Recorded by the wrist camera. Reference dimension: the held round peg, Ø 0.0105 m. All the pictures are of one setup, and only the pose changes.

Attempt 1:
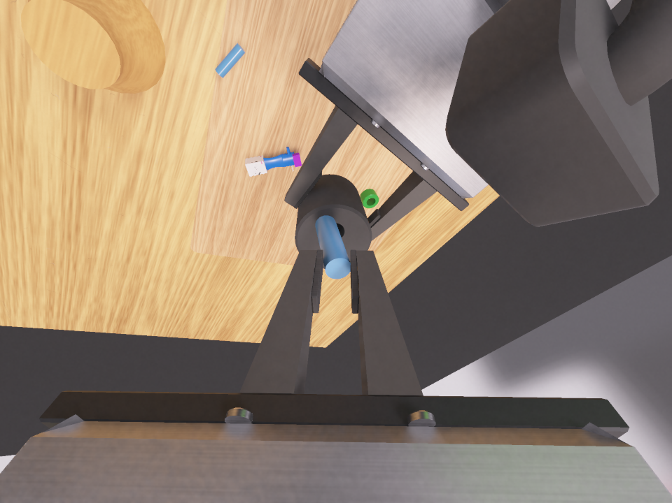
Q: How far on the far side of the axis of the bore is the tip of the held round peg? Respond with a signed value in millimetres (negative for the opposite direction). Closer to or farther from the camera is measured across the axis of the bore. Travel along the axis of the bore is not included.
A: -7
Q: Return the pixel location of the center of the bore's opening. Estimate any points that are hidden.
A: [334, 231]
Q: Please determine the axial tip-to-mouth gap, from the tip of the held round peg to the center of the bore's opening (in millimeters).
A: 3 mm

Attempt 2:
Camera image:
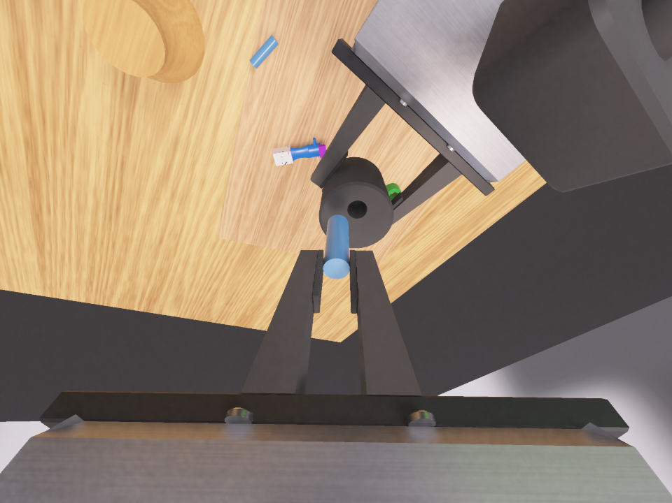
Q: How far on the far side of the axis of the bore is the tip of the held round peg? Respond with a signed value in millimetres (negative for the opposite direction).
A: 1
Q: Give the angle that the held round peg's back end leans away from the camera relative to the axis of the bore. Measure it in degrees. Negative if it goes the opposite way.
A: 0.0
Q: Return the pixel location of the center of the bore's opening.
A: [357, 209]
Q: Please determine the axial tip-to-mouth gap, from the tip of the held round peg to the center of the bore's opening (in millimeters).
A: 14 mm

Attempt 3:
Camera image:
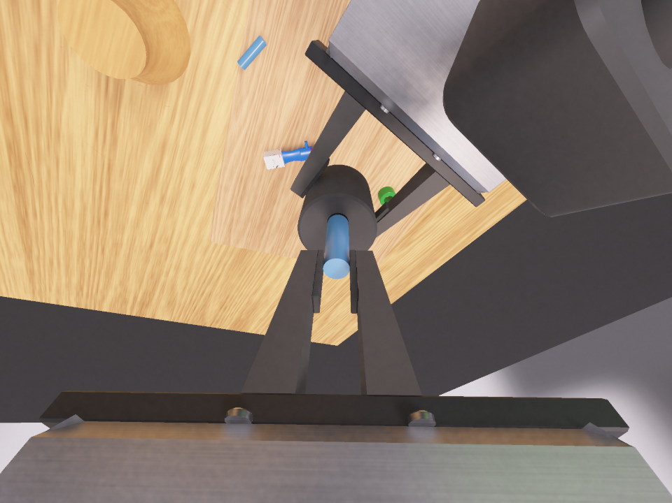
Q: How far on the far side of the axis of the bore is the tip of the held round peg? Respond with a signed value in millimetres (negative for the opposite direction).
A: 0
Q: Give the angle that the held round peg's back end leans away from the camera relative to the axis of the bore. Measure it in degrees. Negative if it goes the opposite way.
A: 0.0
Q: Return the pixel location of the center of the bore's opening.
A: [337, 222]
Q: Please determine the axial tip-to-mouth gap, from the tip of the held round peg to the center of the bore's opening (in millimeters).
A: 2 mm

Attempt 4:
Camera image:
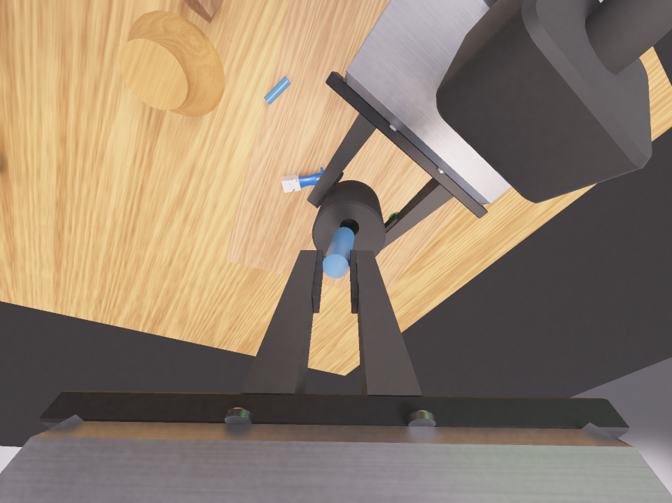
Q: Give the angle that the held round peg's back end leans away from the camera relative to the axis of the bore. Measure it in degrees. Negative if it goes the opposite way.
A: -6.4
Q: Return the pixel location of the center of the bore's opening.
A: [349, 227]
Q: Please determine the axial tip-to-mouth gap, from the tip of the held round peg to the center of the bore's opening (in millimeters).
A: 12 mm
